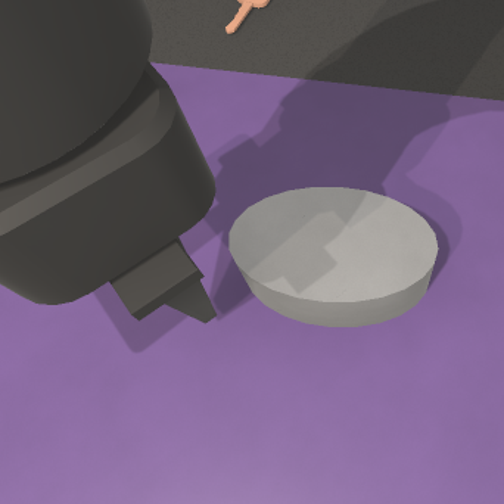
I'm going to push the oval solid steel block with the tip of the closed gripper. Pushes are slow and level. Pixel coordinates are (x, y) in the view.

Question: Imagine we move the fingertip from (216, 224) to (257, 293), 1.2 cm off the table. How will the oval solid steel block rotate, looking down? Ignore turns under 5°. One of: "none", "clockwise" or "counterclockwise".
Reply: counterclockwise
